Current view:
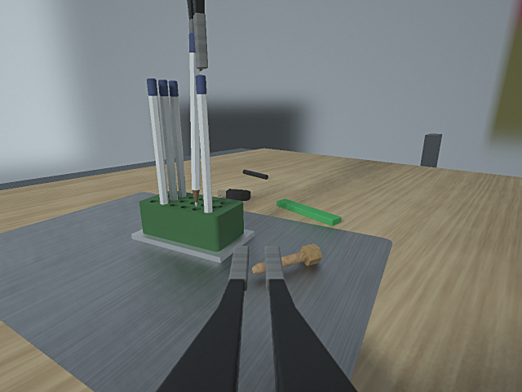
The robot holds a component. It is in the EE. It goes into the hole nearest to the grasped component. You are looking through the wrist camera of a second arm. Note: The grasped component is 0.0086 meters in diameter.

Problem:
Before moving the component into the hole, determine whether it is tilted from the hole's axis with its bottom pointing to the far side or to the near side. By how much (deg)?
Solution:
0 deg
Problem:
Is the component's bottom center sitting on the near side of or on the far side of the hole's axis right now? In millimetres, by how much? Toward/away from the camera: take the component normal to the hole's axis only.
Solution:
Can't tell exactly from this view: somewhere between 4.0 mm to the near side and 9.0 mm to the far side. A closer look or another angle would help.
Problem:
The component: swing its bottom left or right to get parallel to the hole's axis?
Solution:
right
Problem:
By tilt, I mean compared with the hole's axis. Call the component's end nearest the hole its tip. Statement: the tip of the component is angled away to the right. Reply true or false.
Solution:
false
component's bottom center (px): [196, 206]
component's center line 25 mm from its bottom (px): [195, 181]
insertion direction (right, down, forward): [0.01, 0.95, 0.30]
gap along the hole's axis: 2.1 mm
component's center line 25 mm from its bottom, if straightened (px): [194, 181]
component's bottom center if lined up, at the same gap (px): [196, 206]
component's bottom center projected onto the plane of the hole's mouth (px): [196, 208]
